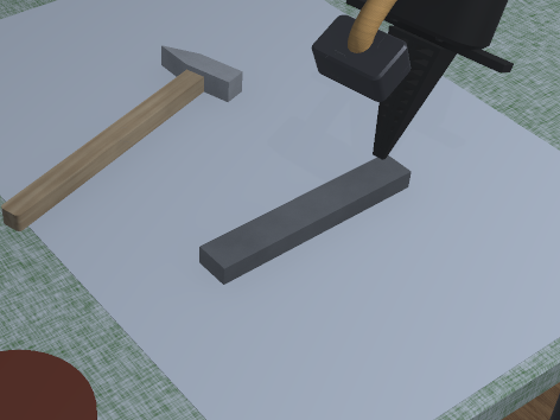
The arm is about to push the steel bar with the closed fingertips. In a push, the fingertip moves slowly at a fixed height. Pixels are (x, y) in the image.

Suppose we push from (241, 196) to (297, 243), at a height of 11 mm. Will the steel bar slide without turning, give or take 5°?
No
